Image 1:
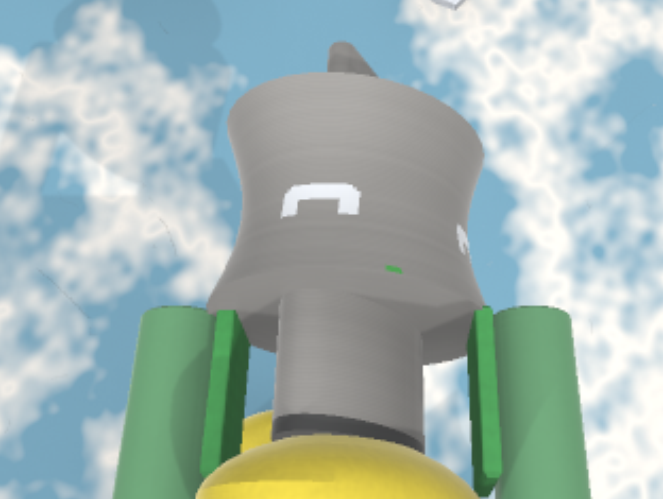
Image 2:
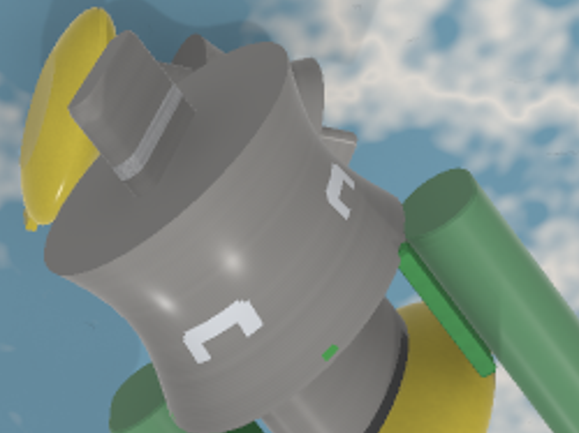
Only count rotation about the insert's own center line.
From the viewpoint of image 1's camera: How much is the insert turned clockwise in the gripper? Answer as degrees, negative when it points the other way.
-21
